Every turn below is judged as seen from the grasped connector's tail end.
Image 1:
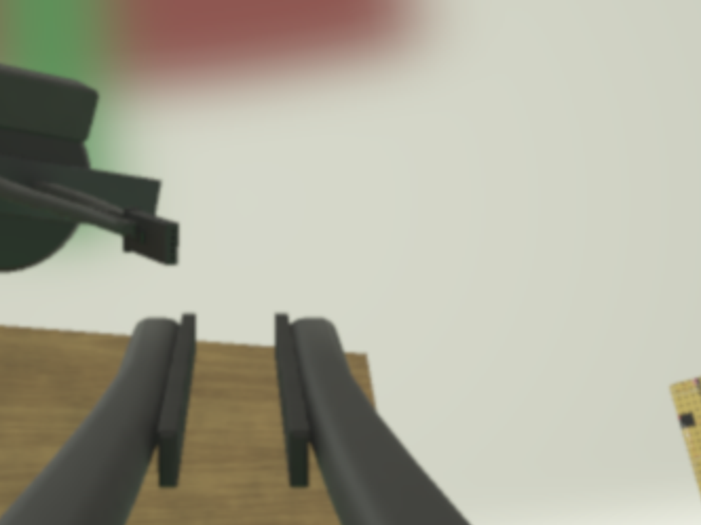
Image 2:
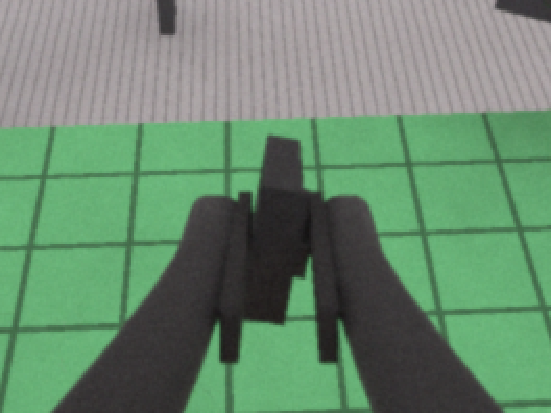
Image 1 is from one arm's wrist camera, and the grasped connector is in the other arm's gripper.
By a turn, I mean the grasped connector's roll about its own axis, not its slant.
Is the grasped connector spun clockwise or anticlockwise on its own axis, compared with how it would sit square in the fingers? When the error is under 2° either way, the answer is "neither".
Clockwise

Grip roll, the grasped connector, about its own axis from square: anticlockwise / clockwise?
Clockwise
